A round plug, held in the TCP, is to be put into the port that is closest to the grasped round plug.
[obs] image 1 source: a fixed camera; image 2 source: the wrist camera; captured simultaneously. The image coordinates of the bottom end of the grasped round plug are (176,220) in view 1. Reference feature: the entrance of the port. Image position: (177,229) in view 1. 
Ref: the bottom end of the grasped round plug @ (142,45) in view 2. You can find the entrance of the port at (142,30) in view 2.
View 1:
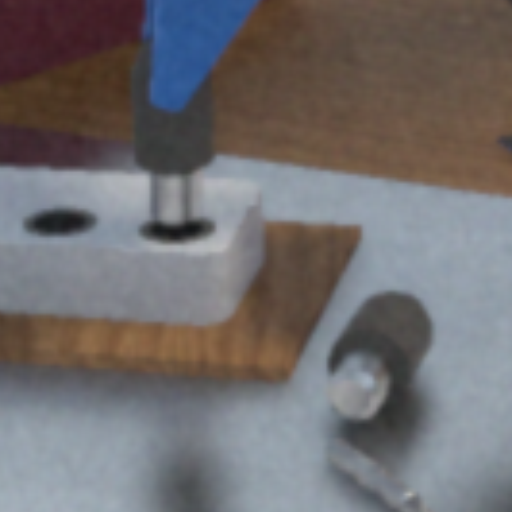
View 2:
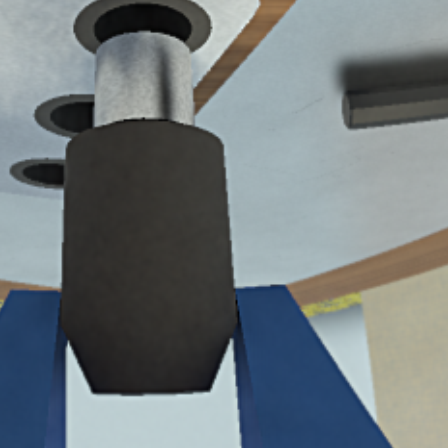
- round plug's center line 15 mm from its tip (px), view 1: (174,155)
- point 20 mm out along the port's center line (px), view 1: (173,142)
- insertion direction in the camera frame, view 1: [0.08, 0.90, 0.44]
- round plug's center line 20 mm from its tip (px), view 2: (145,204)
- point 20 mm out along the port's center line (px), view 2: (145,185)
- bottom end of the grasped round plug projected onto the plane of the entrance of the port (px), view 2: (142,30)
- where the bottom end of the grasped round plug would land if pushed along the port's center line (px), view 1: (177,229)
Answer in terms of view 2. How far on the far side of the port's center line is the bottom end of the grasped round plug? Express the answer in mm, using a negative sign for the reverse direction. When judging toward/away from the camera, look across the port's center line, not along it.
0
